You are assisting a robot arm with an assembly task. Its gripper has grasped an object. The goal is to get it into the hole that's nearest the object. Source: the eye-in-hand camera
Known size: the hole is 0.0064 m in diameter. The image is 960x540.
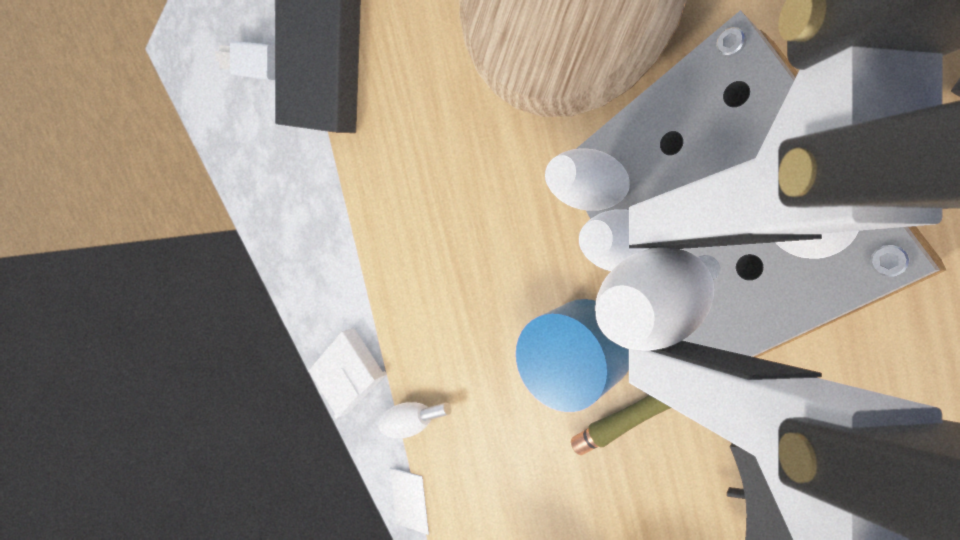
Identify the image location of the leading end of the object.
(706, 268)
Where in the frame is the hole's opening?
(749, 267)
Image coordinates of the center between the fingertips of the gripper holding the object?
(655, 294)
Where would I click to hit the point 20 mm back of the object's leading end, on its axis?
(674, 286)
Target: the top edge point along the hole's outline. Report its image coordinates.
(749, 254)
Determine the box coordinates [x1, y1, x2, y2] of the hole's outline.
[735, 254, 763, 280]
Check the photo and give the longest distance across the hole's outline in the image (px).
28 px
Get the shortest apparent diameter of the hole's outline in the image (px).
26 px
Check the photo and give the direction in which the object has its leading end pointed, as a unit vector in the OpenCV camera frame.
[0.59, -0.16, 0.79]
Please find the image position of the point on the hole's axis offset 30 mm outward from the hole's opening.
(704, 267)
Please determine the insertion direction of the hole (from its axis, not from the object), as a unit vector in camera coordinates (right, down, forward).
[0.65, 0.00, 0.76]
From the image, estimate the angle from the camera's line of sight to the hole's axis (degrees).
16°
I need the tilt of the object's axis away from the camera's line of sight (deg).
18°
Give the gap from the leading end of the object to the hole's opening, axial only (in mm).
28.9 mm
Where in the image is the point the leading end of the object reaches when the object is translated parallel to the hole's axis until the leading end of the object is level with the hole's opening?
(749, 268)
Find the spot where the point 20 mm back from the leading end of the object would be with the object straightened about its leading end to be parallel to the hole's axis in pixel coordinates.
(665, 268)
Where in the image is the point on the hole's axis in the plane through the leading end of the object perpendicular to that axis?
(706, 267)
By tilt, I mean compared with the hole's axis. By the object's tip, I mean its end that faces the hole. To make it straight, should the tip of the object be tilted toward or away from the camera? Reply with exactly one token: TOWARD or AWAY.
TOWARD
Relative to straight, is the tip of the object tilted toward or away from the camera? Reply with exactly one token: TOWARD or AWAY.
AWAY
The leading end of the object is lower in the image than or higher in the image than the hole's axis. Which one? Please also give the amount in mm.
lower, 0.2 mm
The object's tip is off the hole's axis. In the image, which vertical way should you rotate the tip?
Down
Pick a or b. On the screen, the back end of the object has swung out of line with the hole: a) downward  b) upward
a
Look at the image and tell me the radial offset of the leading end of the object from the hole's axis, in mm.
0.2 mm
